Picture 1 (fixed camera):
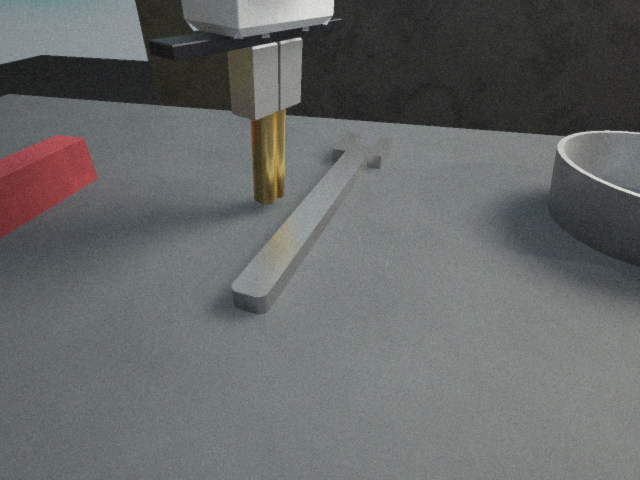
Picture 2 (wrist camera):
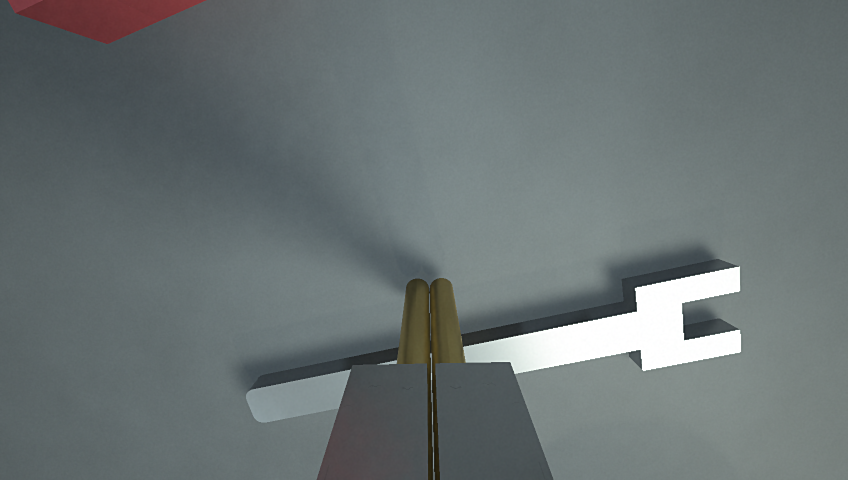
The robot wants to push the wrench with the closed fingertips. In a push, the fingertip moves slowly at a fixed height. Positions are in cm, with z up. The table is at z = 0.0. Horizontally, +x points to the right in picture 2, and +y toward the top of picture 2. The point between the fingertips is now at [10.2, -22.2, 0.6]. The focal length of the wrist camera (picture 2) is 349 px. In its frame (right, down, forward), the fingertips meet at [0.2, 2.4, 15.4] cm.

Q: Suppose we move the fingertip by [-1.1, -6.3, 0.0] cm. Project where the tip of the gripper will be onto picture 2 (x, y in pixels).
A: [406, 415]

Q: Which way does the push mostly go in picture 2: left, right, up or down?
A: down

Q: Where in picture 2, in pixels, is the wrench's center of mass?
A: [504, 350]

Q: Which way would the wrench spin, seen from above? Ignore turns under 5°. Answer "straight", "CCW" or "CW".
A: CCW
